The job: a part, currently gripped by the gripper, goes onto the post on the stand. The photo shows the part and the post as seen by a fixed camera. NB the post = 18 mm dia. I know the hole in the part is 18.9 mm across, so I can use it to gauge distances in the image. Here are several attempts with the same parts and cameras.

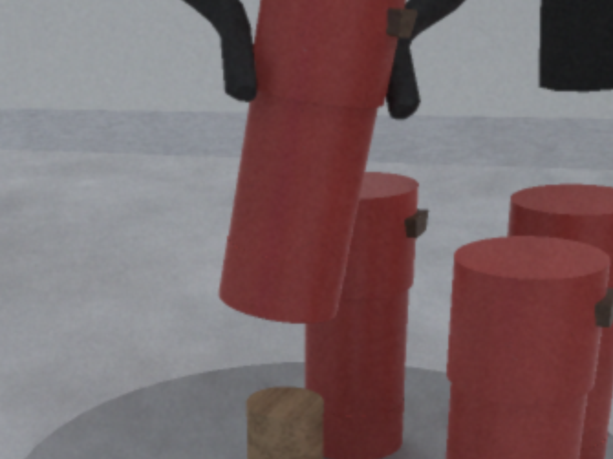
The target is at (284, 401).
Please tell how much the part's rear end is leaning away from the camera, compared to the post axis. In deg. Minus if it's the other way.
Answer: 2
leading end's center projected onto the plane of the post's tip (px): (277, 394)
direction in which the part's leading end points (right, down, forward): [-0.13, 0.90, 0.41]

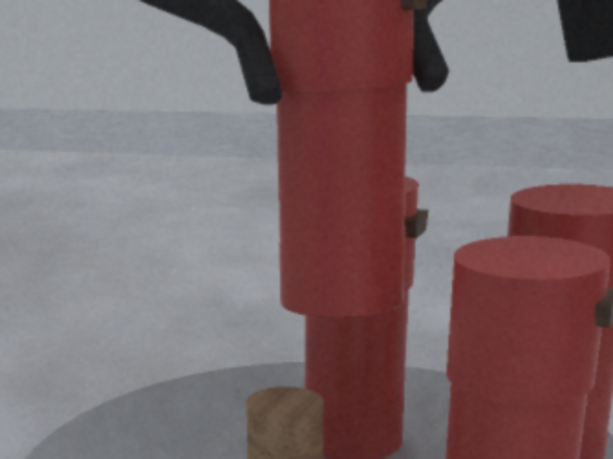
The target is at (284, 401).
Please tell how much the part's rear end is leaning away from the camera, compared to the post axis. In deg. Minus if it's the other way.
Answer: 4
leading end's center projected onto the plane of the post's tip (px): (339, 398)
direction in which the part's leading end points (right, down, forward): [0.07, 0.93, 0.36]

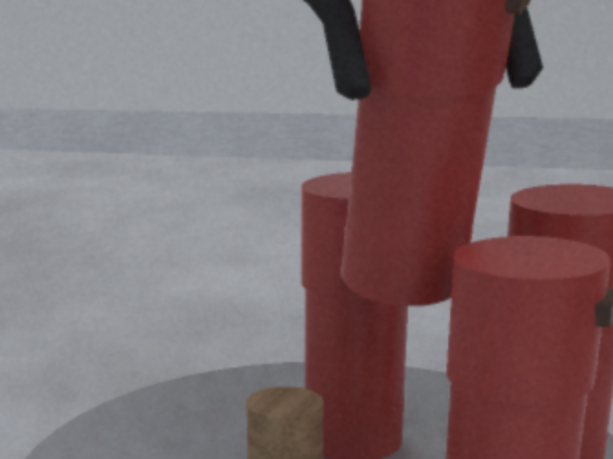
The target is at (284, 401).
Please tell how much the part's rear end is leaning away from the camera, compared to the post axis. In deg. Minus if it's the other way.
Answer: -10
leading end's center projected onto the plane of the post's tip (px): (397, 387)
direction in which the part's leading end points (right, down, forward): [0.02, 0.80, 0.60]

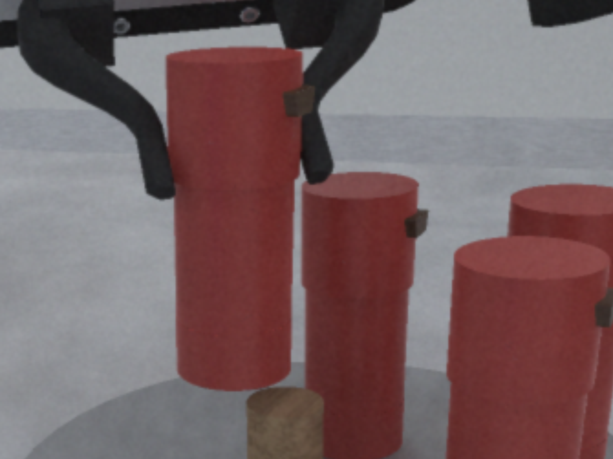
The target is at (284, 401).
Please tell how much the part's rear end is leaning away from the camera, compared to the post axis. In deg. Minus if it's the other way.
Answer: 0
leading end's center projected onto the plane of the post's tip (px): (234, 387)
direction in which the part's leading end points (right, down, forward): [0.03, 0.90, 0.43]
